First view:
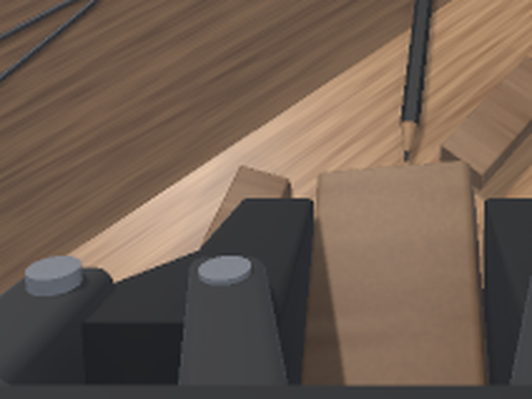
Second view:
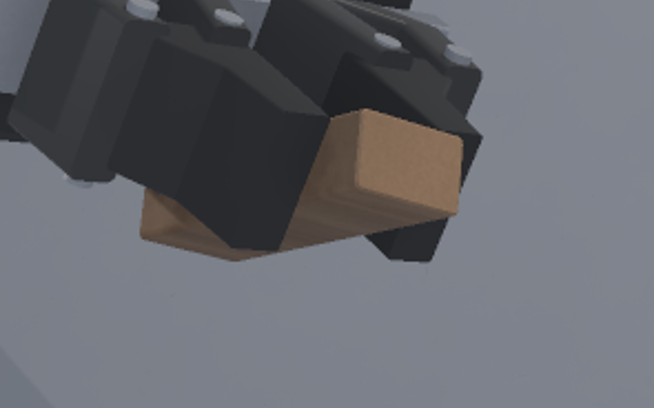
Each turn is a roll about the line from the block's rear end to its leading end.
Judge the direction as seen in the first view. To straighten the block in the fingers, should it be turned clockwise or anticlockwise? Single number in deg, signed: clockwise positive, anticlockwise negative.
8.3
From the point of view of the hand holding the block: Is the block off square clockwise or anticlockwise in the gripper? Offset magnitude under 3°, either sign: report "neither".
Anticlockwise
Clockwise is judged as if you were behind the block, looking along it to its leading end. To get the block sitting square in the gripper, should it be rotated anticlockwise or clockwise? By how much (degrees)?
8.3° clockwise
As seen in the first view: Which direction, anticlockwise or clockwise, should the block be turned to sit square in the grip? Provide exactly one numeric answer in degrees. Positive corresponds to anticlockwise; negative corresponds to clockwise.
-8.3
